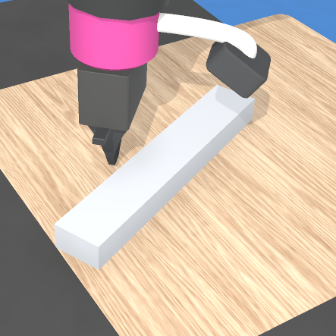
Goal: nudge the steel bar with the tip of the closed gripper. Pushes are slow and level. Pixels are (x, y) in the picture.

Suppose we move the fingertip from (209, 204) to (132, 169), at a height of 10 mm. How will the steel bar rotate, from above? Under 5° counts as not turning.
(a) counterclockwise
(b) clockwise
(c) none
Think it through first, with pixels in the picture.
In the picture, it goes mostly left.
The center of mass is at (165, 165).
The push's line passes below the center of mass.
Pushing left, below the center of mass, turns it clockwise.
Answer: b
